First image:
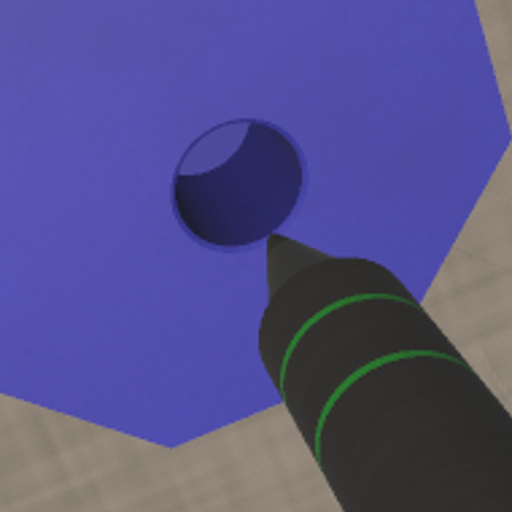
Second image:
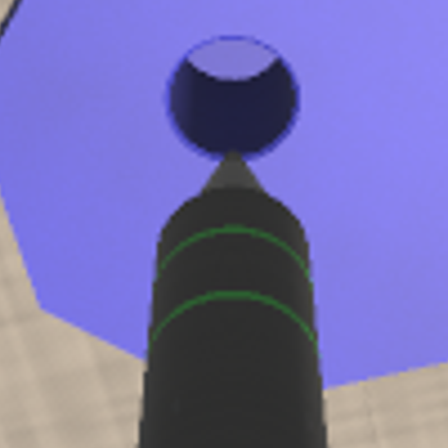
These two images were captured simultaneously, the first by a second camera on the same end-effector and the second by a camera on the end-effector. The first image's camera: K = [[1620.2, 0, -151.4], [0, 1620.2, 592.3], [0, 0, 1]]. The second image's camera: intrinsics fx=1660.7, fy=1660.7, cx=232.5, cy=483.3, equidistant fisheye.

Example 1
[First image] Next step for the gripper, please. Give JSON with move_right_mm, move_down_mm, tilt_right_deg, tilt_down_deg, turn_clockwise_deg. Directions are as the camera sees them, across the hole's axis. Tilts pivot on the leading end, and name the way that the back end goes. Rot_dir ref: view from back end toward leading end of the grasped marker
{"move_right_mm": 0.0, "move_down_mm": 0.0, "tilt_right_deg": 0, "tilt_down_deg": 0, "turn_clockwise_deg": 0}
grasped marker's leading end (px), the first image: (273, 239)
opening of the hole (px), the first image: (239, 187)
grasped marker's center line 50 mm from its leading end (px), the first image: (395, 419)
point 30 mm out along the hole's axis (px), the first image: (293, 267)
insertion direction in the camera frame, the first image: [0.00, -0.52, 0.86]
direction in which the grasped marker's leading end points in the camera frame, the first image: [0.00, -0.52, 0.85]
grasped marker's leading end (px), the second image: (232, 156)
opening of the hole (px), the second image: (232, 100)
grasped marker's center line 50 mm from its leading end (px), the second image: (232, 355)
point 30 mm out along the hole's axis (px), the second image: (232, 188)
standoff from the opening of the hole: 20.2 mm
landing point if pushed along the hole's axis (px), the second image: (232, 100)
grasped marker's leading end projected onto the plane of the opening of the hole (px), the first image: (239, 187)
